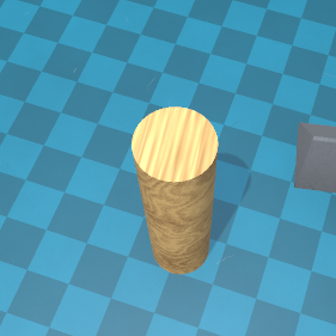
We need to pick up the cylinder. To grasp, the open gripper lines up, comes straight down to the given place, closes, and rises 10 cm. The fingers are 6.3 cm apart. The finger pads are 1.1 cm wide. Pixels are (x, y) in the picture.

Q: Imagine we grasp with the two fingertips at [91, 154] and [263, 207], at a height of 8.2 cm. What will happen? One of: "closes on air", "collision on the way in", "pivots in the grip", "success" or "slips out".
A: success
